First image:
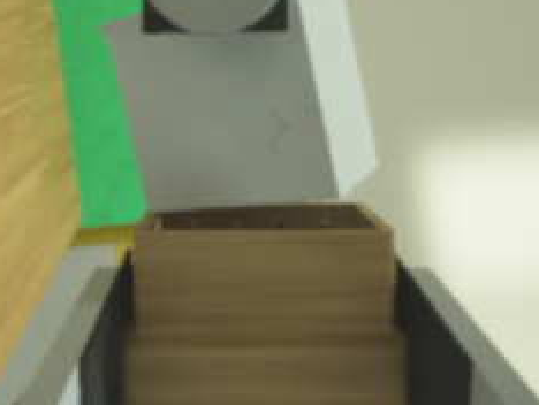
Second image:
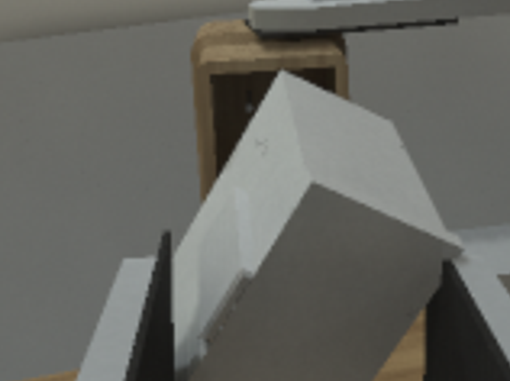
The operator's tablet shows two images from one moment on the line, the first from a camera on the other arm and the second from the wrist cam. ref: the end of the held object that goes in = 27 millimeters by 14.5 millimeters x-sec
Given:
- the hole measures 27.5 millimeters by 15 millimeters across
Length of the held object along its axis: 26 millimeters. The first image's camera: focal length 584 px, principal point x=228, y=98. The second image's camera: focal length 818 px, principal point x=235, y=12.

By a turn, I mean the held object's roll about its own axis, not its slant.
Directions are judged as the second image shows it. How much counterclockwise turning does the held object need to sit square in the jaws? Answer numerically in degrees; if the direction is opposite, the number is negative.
29

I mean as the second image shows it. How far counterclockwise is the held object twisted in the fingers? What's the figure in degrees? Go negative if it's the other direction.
-29

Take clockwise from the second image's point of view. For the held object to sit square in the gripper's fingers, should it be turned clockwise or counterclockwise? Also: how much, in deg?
counterclockwise, 29 degrees

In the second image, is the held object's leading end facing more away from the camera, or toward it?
away
